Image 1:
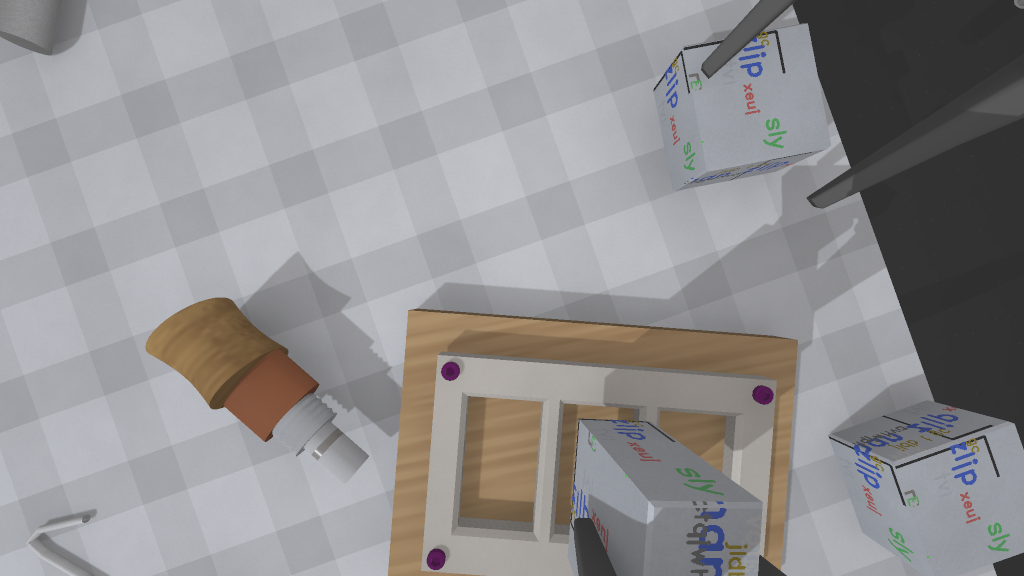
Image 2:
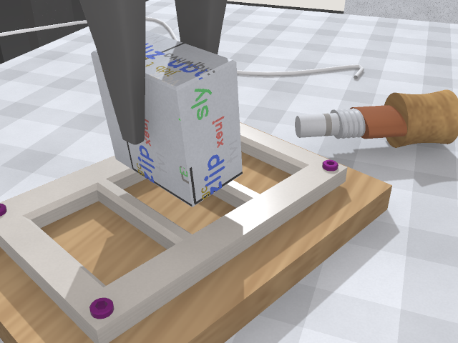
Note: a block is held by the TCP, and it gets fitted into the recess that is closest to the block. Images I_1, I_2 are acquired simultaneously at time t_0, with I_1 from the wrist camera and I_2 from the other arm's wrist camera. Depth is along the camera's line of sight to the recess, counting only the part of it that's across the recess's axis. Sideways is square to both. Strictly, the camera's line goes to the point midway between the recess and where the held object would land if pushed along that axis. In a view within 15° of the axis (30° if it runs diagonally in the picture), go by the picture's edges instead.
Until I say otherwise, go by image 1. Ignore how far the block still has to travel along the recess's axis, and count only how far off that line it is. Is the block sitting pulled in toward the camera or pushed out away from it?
Pulled in toward the camera, 0.9 mm.
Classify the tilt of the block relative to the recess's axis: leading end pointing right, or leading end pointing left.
Left
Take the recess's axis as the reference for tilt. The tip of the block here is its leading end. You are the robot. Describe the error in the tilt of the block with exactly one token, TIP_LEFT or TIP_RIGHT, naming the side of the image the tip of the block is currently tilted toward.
TIP_LEFT
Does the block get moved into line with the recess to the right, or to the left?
left
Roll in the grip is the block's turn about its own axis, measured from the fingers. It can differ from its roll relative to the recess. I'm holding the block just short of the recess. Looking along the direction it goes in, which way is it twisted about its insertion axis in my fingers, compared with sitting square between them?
Clockwise
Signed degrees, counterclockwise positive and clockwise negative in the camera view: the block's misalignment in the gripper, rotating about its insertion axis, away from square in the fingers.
-6°
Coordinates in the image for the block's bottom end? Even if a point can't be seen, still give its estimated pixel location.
(608, 486)
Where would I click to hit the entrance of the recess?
(598, 474)
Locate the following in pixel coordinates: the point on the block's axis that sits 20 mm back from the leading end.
(636, 526)
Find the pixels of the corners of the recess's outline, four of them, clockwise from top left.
(564, 405), (641, 410), (631, 543), (554, 537)
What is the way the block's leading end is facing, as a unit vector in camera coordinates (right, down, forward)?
[-0.11, 0.01, 0.99]
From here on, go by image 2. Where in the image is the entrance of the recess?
(177, 188)
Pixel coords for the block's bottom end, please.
(177, 167)
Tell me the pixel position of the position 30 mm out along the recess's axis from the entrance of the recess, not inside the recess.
(173, 122)
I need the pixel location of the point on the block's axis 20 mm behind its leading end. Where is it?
(170, 124)
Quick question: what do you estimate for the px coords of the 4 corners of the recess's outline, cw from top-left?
(112, 178), (165, 155), (246, 198), (192, 230)
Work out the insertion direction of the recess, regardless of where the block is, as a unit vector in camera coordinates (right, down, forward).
[0.00, 0.86, 0.51]
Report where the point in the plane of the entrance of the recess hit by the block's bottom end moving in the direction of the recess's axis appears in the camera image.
(178, 190)
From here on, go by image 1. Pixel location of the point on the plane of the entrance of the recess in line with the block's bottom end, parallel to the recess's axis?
(600, 470)
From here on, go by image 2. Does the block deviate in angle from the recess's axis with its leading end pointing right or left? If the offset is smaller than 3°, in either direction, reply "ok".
Right
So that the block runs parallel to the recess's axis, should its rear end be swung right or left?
Right
